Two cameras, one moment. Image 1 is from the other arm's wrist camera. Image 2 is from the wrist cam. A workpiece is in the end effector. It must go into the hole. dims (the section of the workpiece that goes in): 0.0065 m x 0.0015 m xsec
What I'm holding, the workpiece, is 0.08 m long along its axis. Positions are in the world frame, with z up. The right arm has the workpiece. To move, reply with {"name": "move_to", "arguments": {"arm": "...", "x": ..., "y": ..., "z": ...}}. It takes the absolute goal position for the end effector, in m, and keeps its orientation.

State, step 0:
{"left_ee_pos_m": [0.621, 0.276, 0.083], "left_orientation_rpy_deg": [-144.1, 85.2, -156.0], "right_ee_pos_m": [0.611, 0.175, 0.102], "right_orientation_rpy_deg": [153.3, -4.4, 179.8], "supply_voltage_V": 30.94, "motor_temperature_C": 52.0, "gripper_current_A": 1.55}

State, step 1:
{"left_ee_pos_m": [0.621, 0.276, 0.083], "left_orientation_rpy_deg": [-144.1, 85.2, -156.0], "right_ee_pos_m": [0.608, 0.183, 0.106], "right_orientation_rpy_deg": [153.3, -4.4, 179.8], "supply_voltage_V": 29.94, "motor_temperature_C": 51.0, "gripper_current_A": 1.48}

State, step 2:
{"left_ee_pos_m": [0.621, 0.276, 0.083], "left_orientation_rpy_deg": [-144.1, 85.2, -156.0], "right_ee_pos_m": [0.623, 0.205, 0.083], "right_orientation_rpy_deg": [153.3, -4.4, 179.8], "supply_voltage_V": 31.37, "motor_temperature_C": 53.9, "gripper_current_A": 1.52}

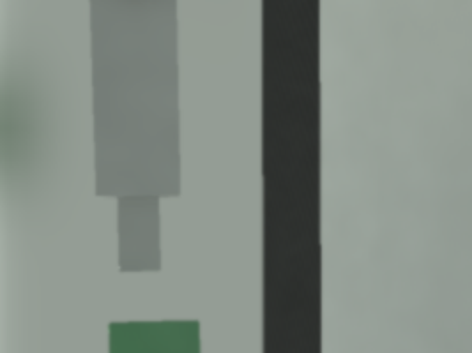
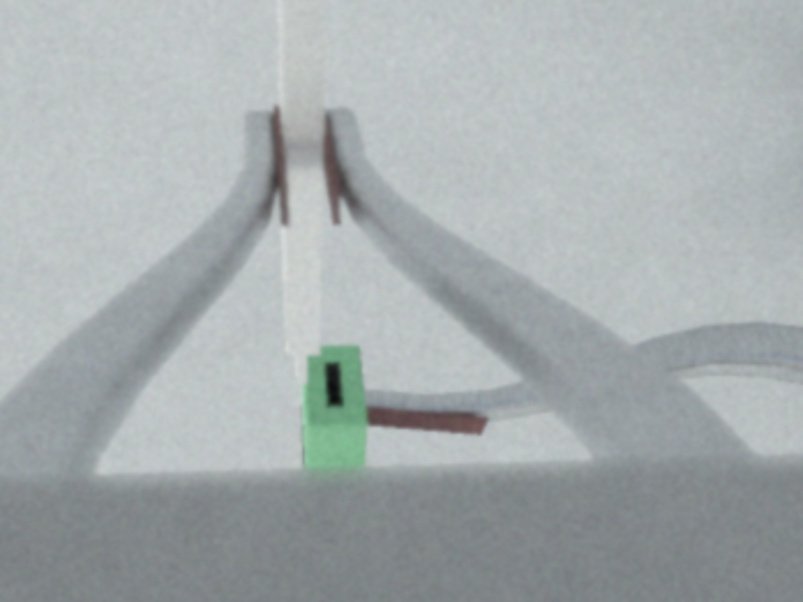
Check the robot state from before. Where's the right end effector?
[0.623, 0.205, 0.083]
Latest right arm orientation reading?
[153.3, -4.4, 179.8]
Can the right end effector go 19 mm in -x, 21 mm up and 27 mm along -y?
{"name": "move_to", "arguments": {"arm": "right", "x": 0.604, "y": 0.178, "z": 0.104}}
